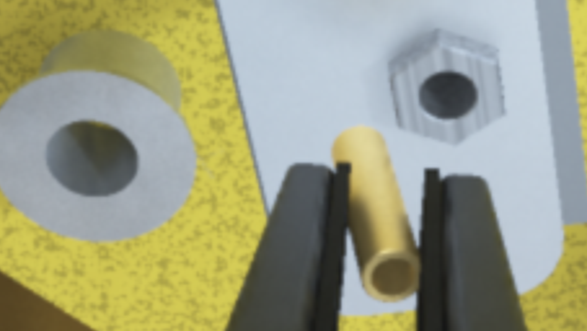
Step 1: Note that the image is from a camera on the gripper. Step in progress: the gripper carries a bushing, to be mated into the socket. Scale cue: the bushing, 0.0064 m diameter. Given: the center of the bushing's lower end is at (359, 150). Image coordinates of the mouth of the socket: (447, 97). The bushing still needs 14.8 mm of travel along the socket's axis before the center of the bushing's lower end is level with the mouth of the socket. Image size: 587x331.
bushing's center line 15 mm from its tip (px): (378, 221)
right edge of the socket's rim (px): (476, 96)
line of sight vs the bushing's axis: 31°
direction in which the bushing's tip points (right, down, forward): [-0.09, -0.46, 0.89]
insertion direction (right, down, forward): [0.05, -0.53, 0.85]
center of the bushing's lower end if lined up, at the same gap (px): (452, 167)
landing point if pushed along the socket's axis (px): (360, 80)
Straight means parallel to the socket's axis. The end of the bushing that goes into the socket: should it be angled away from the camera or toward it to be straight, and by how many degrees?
Toward the camera, 4°
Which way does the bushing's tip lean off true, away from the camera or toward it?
Away
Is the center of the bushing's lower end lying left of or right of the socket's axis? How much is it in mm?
10.5 mm left
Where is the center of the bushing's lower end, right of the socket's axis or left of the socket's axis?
left
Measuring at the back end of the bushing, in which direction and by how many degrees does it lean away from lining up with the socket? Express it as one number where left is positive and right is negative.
-8°
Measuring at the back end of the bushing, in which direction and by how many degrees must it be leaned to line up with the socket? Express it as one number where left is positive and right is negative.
+8°
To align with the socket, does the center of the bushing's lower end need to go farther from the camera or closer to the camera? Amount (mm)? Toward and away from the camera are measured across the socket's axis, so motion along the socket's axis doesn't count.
2.7 mm farther
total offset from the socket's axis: 10.8 mm
